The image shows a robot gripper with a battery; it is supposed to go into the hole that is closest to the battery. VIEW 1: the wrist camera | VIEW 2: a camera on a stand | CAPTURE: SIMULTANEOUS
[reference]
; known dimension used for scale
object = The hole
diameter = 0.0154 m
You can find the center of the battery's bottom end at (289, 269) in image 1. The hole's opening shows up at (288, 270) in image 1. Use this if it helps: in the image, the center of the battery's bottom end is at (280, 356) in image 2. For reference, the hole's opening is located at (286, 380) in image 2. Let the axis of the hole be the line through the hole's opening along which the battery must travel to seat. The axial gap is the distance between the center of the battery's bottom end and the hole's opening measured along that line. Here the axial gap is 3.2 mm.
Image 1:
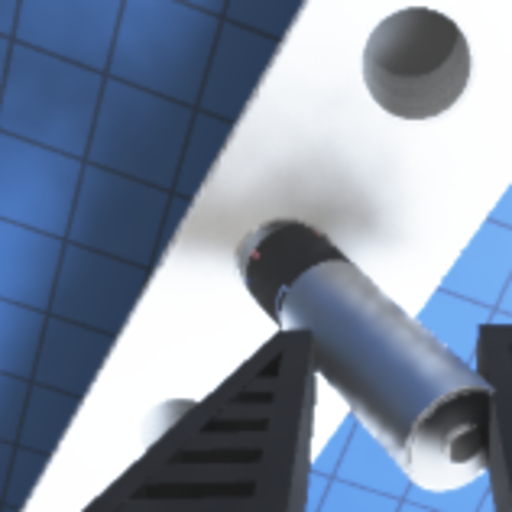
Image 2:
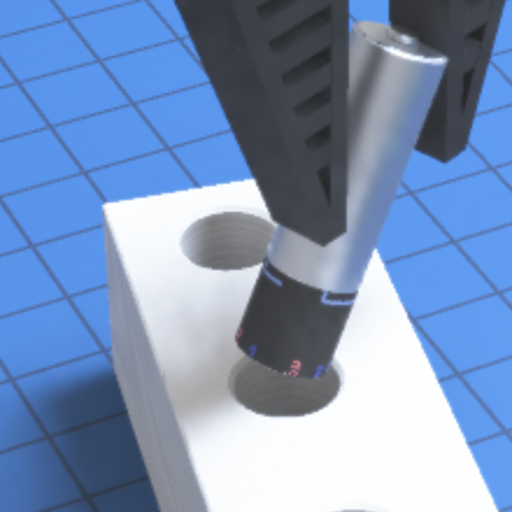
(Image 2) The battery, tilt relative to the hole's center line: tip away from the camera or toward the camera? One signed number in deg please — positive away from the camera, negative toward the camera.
-18

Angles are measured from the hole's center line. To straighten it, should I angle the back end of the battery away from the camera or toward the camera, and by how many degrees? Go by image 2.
Toward the camera, 18 degrees

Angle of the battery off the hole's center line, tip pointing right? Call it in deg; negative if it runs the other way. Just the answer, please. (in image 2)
-22

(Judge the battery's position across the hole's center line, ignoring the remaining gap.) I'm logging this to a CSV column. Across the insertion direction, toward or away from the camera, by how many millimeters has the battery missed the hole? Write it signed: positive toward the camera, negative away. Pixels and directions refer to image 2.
-1.5

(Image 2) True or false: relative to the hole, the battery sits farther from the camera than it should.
True
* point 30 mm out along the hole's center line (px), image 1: (269, 360)
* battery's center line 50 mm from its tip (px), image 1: (459, 441)
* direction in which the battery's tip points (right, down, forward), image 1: [-0.46, -0.50, 0.73]
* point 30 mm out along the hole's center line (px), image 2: (281, 210)
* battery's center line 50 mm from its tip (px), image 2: (401, 40)
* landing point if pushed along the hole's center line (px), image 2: (281, 374)
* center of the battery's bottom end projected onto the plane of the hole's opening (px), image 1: (290, 261)

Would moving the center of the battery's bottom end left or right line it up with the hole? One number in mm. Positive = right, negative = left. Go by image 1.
-0.1
